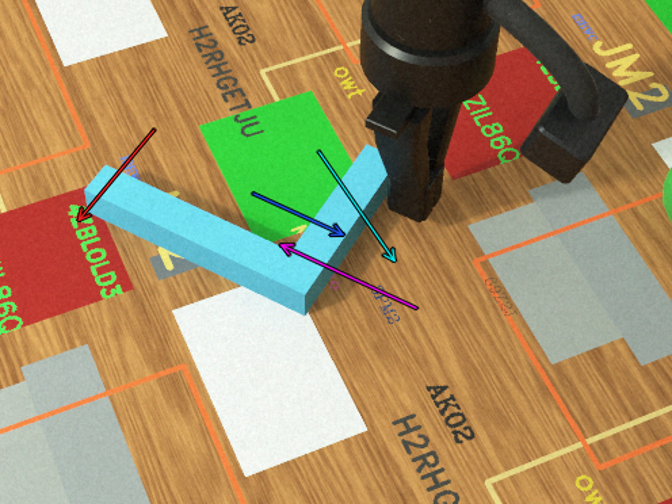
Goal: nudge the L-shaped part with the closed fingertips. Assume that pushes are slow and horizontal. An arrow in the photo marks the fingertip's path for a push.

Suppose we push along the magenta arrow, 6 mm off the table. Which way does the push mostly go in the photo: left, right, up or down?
left

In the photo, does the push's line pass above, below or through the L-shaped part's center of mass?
Through it

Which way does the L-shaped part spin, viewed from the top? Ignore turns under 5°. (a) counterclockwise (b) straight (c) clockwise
b
